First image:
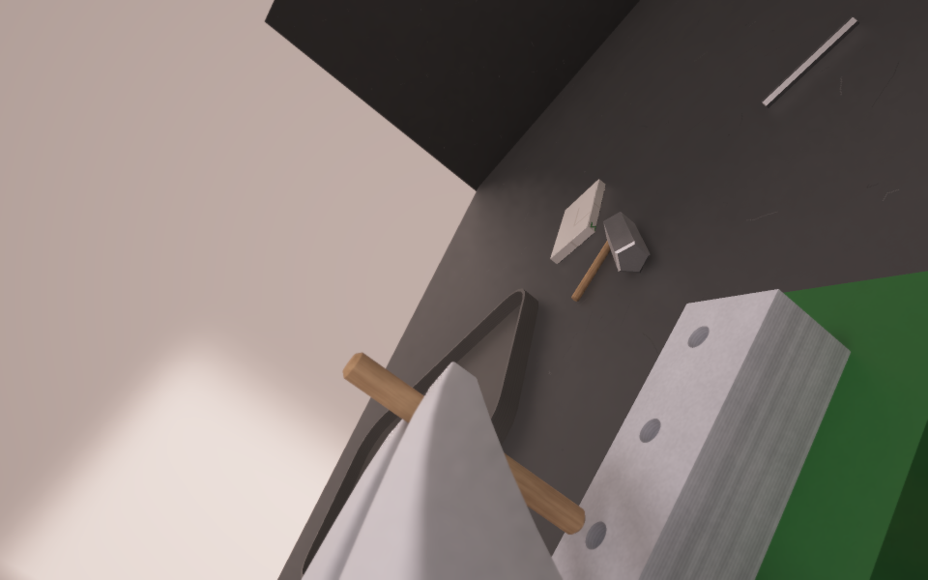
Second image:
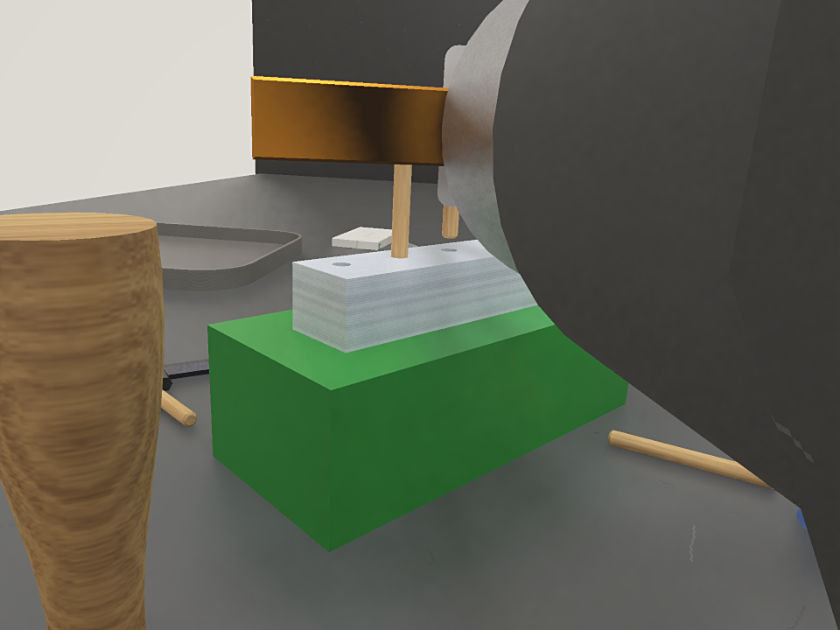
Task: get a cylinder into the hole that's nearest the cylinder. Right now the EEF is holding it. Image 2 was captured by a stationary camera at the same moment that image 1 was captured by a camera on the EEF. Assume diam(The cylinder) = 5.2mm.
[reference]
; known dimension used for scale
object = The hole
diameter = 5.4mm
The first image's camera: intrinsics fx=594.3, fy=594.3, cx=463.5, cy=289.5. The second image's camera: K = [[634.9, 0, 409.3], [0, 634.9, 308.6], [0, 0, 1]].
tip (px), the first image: (578, 523)
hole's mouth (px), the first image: (595, 535)
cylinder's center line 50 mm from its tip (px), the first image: (351, 363)
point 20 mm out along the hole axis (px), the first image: (510, 475)
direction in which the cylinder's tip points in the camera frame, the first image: [0.78, 0.60, 0.18]
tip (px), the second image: (449, 237)
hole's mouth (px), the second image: (449, 250)
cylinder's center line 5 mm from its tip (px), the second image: (450, 222)
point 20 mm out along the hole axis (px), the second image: (452, 188)
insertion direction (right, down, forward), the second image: [-0.04, 0.96, 0.27]
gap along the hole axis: 4.1 mm
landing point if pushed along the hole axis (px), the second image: (448, 250)
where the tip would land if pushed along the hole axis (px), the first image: (595, 535)
